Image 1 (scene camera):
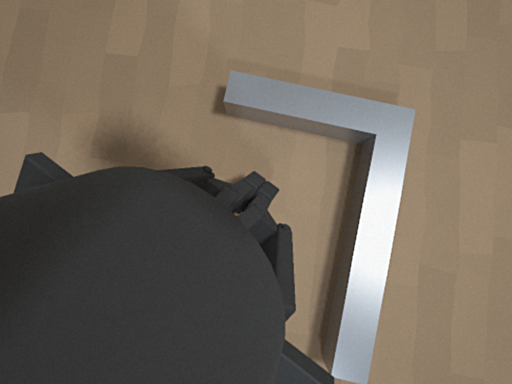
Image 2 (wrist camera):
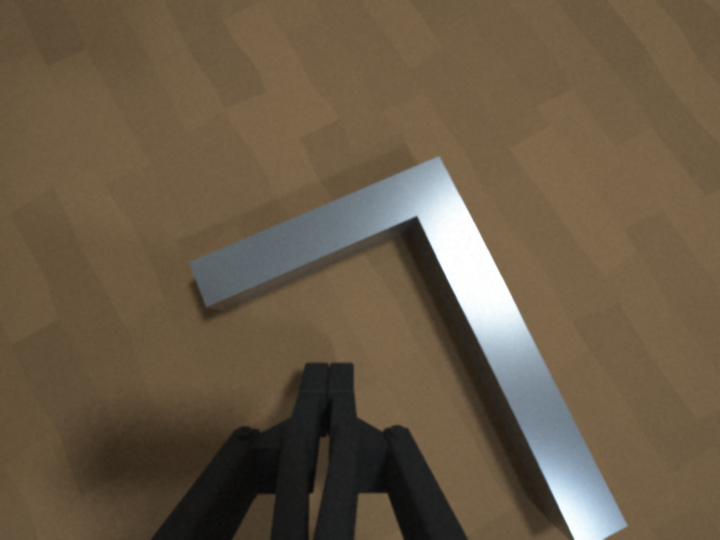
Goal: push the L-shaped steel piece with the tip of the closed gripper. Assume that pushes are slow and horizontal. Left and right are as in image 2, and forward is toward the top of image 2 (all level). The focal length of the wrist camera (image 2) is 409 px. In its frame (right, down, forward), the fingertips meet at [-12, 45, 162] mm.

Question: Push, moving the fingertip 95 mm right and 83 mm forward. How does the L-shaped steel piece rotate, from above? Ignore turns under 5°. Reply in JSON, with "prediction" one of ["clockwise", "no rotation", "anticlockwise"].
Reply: {"prediction": "no rotation"}
